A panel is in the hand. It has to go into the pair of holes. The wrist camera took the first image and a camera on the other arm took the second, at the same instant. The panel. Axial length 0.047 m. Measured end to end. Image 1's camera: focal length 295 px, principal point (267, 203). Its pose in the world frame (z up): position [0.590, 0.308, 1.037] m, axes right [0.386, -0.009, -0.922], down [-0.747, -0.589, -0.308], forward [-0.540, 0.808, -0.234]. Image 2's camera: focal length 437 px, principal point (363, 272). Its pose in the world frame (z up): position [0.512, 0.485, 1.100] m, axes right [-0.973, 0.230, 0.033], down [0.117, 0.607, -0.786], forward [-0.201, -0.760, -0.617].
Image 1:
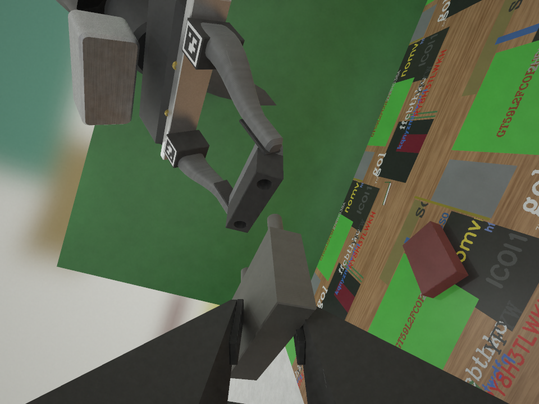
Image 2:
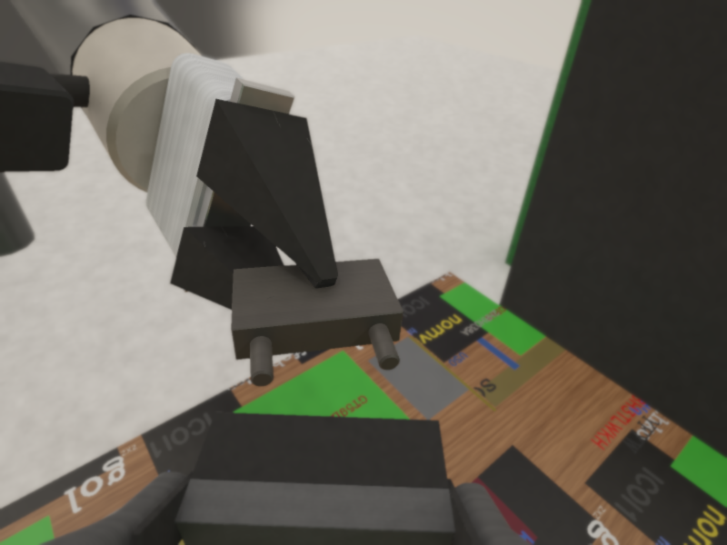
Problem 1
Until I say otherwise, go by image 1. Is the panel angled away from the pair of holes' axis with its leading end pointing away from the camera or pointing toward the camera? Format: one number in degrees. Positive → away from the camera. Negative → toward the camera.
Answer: 13
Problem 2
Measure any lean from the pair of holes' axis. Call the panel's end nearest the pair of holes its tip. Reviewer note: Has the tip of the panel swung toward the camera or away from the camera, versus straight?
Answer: The tip has swung 13° away from the camera.
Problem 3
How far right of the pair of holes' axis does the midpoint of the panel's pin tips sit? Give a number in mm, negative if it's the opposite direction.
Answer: 5.2
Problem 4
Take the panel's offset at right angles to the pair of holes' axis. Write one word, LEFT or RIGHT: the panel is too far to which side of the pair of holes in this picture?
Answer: RIGHT
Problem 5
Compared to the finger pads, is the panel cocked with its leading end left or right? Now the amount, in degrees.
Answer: left, 4°
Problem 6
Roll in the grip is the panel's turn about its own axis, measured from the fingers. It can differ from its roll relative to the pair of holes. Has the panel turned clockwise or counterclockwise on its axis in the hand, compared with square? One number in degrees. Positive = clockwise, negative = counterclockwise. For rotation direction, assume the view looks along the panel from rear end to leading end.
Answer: 21
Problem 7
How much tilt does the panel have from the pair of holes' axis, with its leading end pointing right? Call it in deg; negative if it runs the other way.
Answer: -4
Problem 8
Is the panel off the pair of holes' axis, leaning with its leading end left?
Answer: yes
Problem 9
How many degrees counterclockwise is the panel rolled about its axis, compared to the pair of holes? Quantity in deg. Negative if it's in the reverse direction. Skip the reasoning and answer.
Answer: 1
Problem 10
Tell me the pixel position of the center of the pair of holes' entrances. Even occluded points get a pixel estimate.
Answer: (251, 206)
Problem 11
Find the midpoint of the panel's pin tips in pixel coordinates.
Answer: (259, 246)
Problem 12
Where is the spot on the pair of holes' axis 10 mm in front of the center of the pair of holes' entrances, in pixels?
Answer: (250, 222)
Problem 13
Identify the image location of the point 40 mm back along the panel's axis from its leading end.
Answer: (264, 328)
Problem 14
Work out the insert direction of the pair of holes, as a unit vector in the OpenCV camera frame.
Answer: [0.02, -0.78, 0.62]
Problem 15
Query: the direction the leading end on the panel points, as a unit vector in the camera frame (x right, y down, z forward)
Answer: [-0.06, -0.62, 0.78]
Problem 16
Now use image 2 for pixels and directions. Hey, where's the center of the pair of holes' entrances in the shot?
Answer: (327, 433)
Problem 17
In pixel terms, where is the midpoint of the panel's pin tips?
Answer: (328, 371)
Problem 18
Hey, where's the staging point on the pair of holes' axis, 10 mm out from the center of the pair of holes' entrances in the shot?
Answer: (331, 399)
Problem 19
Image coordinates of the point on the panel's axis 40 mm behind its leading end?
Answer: (311, 288)
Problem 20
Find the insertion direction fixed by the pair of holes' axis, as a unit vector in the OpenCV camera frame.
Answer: [-0.02, 0.56, -0.83]
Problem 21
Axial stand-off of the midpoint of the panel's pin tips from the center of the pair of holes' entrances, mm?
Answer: 23.5 mm
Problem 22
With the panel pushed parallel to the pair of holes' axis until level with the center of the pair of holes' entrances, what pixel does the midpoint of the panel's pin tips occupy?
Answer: (319, 445)
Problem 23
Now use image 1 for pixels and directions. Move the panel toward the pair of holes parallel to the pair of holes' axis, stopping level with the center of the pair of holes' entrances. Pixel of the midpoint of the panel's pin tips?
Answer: (261, 206)
